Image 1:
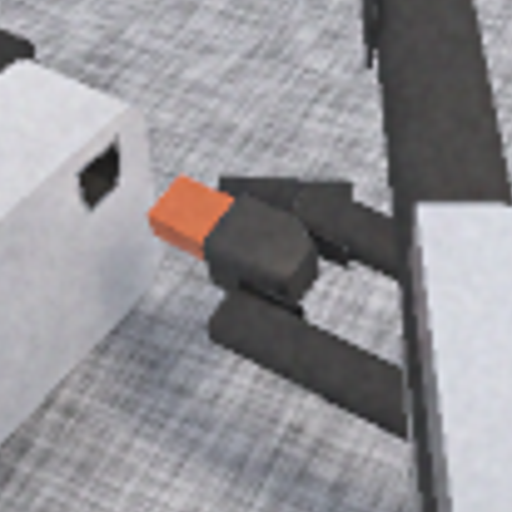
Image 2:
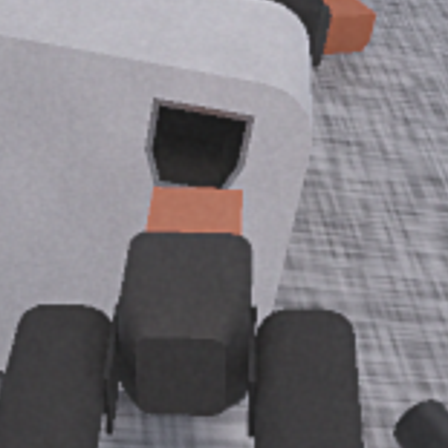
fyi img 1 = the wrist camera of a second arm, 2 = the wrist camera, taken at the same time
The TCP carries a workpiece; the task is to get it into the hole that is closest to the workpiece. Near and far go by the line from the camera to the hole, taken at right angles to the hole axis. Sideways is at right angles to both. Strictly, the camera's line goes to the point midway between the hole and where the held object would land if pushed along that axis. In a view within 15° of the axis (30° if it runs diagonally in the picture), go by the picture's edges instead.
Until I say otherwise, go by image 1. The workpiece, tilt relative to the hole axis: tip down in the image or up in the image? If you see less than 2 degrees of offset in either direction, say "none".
none

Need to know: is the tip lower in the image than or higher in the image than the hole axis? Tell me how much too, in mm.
Lower, 0.2 mm

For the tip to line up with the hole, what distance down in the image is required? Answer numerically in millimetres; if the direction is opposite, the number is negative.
-0.2

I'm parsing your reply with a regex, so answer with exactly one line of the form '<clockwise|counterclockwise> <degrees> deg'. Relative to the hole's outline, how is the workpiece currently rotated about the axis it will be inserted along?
counterclockwise 10 deg

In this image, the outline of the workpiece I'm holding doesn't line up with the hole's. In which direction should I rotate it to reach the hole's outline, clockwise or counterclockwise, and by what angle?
Clockwise, 10°.
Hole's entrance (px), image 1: [100, 176]
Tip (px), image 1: [167, 209]
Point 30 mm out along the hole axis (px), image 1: [203, 225]
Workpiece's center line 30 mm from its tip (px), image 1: [275, 262]
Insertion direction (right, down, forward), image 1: [-0.82, -0.30, 0.48]
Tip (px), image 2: [198, 224]
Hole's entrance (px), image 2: [196, 150]
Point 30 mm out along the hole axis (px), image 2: [185, 248]
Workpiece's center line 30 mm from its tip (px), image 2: [185, 341]
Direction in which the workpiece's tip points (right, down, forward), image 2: [0.03, -0.59, 0.81]
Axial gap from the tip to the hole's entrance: 18.4 mm
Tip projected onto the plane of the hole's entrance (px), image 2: [204, 165]
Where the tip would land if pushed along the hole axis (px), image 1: [106, 180]
